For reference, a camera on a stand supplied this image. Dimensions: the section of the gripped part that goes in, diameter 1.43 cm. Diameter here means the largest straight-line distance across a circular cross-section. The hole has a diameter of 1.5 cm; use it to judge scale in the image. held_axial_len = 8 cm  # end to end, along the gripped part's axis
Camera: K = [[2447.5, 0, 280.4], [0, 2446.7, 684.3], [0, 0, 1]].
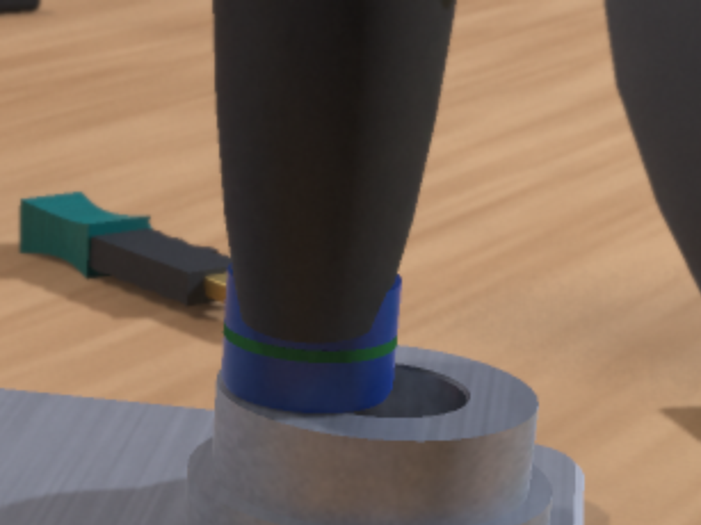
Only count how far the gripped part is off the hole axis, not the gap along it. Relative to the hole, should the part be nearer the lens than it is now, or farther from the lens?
Farther

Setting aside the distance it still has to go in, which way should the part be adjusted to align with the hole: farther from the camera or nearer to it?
Farther

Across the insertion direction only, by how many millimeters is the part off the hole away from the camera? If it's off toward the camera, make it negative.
-1.8 mm

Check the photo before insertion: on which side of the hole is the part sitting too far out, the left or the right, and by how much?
The left, 5.9 mm

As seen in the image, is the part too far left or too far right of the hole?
Too far left

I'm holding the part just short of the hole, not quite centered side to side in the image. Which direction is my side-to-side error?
Leftward.
